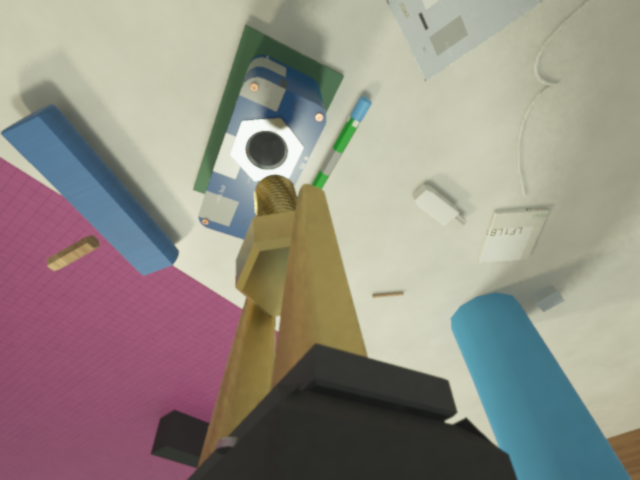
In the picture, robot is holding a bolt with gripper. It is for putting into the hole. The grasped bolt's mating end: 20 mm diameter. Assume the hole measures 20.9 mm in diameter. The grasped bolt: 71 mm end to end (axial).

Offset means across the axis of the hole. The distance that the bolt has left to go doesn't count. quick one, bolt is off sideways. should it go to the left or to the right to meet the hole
to the left
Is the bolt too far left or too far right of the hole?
right
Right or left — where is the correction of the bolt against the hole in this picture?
Left
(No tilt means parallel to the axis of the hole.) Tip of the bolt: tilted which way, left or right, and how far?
5° to the left
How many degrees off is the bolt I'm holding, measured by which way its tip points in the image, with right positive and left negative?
-5°
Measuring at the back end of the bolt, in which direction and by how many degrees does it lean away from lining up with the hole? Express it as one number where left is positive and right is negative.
-5°
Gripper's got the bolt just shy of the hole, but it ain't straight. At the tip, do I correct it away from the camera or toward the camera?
Toward
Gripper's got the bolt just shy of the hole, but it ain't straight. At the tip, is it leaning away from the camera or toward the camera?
Away
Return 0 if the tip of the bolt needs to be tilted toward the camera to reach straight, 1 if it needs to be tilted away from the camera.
0
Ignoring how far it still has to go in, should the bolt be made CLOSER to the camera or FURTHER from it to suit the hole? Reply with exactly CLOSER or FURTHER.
CLOSER
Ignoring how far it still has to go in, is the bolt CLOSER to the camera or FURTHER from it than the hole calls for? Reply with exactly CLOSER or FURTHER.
FURTHER
